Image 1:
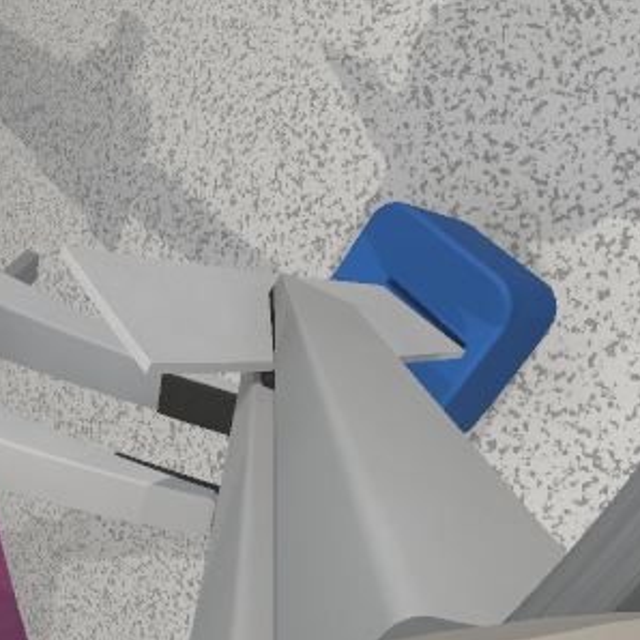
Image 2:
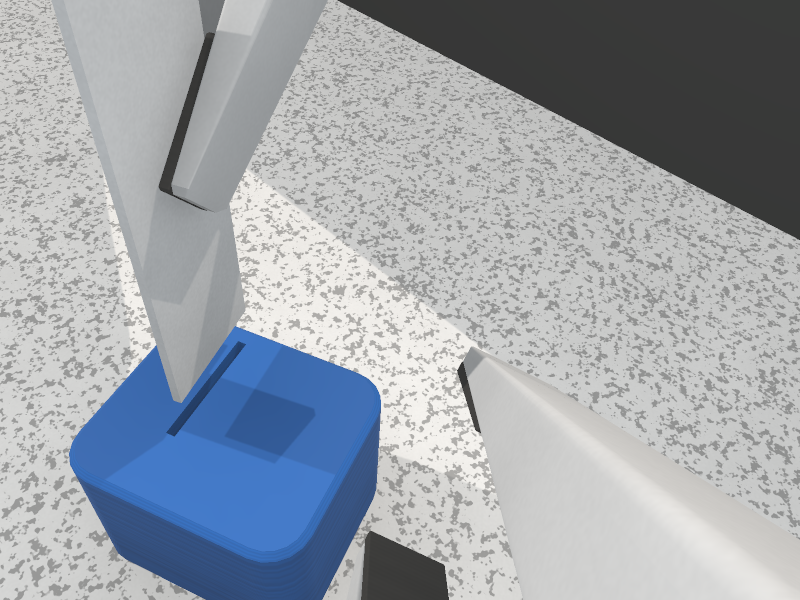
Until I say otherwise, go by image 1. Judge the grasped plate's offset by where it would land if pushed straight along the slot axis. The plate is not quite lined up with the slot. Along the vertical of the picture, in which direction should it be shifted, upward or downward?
Upward
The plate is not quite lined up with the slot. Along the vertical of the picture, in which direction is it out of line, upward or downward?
Downward
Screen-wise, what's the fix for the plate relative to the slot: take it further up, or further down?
Take it further up on the screen.
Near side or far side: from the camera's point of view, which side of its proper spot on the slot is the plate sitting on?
Near side
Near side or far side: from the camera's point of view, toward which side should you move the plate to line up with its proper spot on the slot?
Far side
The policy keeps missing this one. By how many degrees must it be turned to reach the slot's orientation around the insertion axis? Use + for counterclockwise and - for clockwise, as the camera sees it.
-3.8°
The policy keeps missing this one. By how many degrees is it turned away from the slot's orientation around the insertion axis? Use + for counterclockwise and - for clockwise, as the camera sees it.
3.8°
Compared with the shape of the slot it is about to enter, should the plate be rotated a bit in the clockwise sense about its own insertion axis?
Yes
